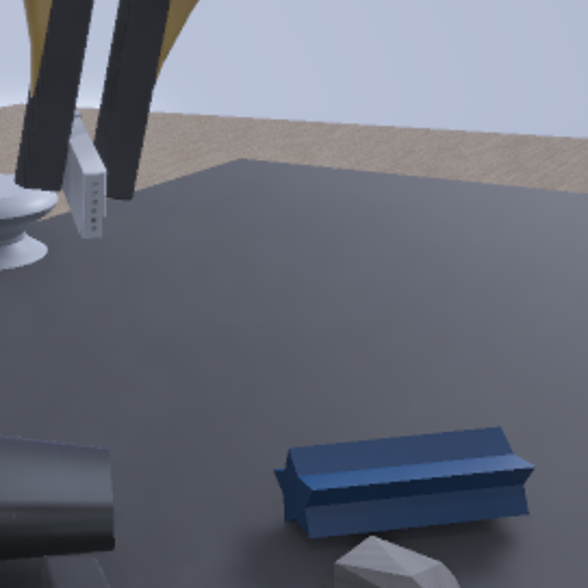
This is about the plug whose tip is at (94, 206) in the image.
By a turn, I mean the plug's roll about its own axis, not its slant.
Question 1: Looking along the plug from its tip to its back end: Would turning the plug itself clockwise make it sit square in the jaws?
Yes
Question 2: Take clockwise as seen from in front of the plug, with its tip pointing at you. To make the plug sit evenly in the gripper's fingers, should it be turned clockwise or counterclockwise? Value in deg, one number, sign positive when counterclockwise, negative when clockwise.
-15
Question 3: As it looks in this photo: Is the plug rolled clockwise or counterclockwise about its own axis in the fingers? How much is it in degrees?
Counterclockwise, 15 degrees
